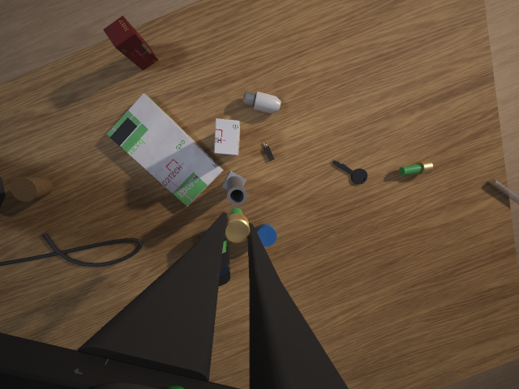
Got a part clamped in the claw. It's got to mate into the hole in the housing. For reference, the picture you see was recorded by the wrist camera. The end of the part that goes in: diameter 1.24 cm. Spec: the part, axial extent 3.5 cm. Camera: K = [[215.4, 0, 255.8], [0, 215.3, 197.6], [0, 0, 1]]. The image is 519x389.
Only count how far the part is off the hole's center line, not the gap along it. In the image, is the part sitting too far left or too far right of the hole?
Left
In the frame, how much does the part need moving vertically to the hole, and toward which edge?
6 mm, toward the top edge
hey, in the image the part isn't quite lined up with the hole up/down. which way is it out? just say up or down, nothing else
down
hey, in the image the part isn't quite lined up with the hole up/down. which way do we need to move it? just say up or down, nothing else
up
